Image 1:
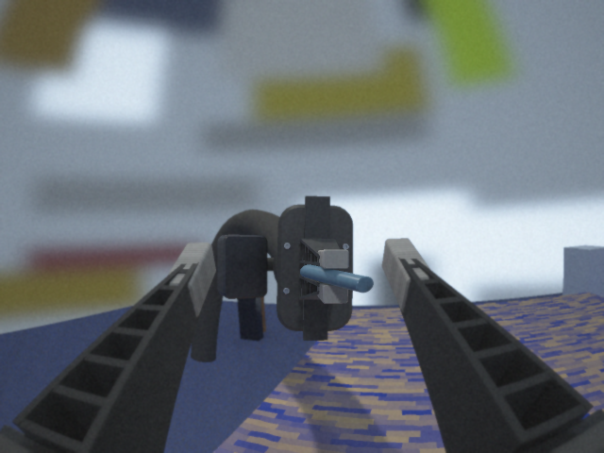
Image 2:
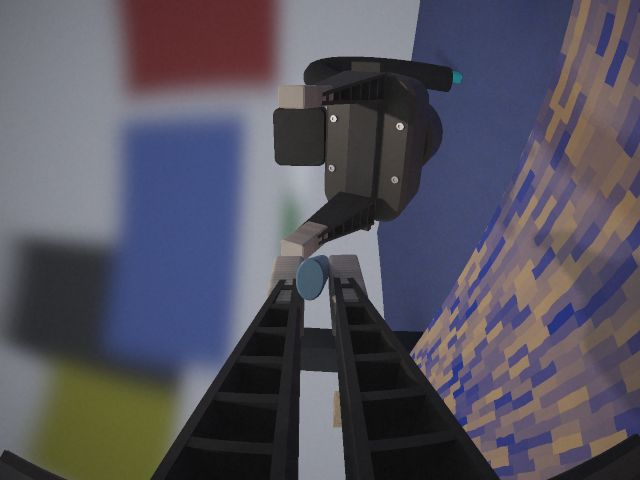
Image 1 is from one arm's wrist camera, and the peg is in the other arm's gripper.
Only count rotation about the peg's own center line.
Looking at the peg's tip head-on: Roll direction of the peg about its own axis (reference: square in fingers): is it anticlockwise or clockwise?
Anticlockwise

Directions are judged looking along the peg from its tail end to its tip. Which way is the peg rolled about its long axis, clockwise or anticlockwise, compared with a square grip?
Clockwise
